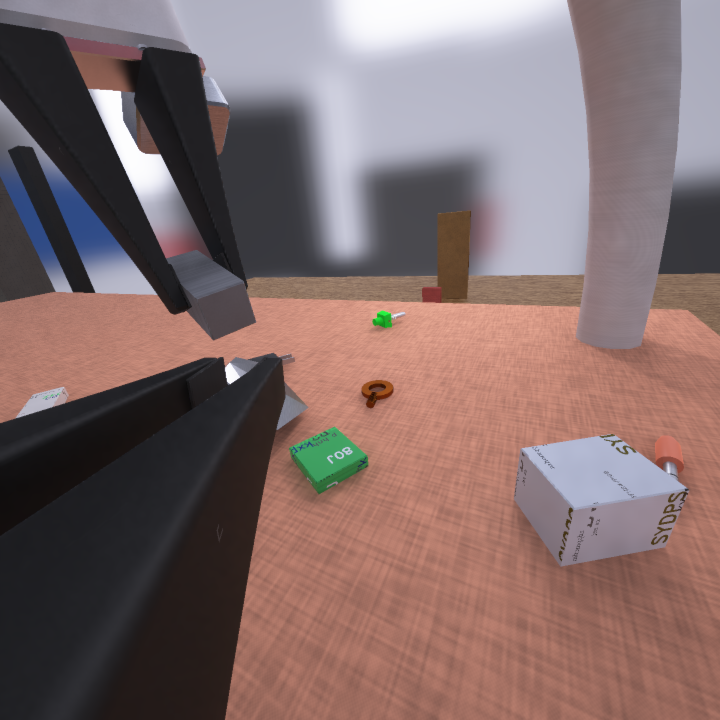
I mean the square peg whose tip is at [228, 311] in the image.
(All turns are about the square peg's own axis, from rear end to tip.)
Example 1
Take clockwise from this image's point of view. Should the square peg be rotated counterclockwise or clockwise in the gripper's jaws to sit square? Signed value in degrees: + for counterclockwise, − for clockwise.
-6
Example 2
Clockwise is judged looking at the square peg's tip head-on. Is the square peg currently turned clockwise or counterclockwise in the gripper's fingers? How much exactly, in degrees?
6° counterclockwise
